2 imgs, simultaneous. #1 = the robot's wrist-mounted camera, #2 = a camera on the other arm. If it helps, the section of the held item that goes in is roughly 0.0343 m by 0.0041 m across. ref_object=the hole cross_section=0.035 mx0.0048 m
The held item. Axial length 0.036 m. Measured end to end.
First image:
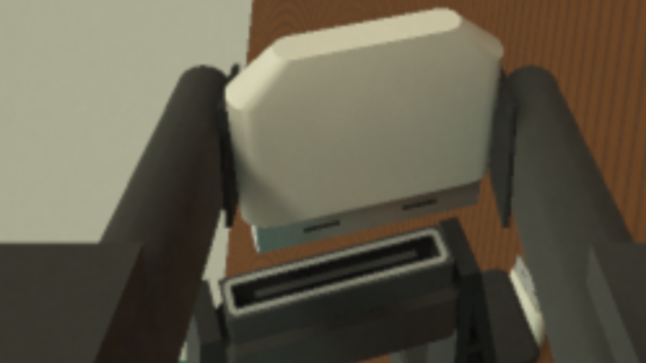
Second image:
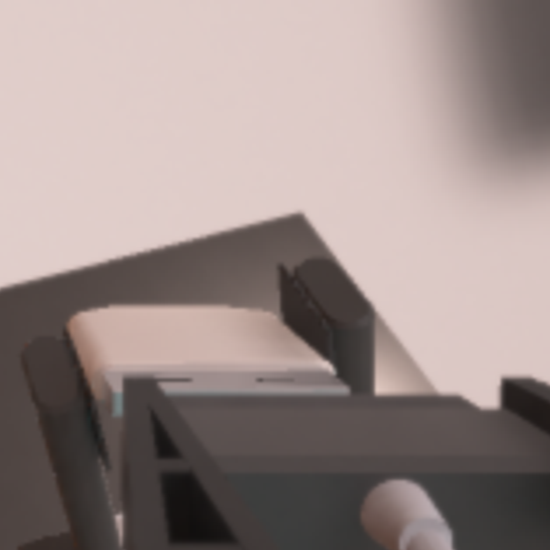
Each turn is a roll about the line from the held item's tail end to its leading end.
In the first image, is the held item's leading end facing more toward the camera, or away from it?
away
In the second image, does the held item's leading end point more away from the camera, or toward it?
toward
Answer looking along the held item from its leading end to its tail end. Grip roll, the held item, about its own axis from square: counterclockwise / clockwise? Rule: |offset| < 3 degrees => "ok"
clockwise
